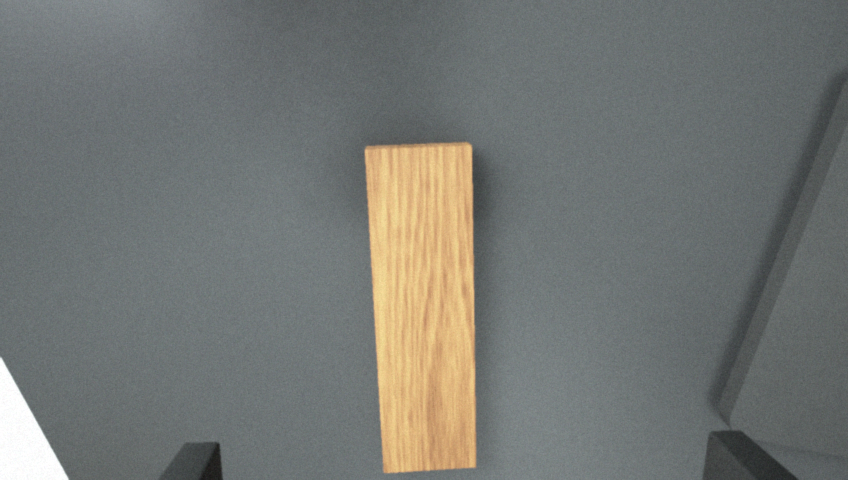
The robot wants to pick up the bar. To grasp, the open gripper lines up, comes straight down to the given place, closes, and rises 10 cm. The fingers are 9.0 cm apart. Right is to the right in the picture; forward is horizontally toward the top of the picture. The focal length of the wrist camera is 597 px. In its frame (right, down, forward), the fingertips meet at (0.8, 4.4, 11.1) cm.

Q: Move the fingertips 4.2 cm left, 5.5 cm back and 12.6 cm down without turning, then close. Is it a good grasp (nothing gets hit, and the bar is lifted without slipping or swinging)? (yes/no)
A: no
